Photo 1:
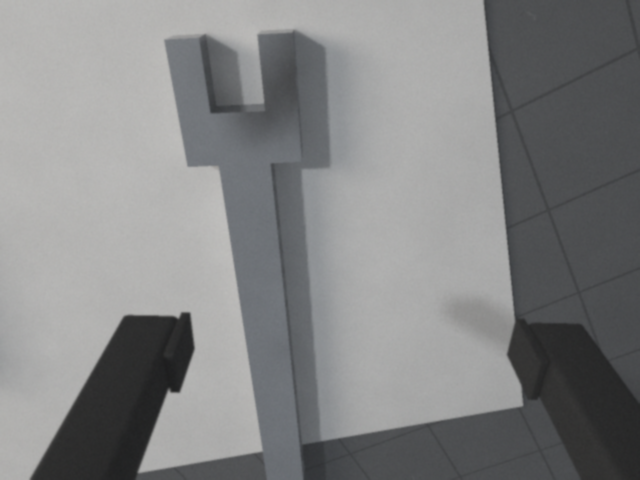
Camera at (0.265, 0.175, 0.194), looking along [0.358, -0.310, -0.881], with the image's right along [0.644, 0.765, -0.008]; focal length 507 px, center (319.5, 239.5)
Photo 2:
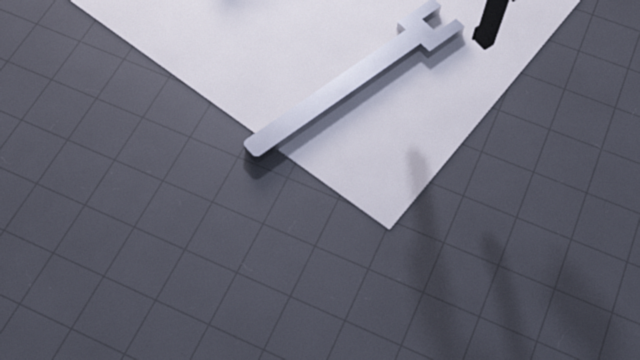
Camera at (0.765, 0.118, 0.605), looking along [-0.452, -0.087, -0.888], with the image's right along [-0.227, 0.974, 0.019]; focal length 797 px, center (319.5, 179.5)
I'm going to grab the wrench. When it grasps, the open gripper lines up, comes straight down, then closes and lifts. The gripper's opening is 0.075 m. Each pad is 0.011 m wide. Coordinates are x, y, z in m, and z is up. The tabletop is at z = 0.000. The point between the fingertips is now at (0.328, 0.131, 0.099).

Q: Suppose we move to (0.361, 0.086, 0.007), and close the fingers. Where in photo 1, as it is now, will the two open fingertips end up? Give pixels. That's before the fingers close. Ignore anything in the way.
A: (224, 296) and (392, 300)

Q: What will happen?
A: It's held firmly, and lifts cleanly.

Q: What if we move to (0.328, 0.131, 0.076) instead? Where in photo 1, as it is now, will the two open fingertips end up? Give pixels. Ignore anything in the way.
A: (212, 277) and (483, 283)

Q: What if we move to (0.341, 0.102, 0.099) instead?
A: (153, 418) and (436, 423)

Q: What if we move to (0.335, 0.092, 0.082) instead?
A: (130, 378) and (385, 383)

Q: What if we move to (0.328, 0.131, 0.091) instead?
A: (200, 311) and (500, 316)

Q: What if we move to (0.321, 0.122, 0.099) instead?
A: (144, 334) and (459, 340)

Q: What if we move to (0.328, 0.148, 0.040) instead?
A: (270, 190) and (498, 195)

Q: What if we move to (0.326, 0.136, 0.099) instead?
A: (198, 314) and (521, 320)
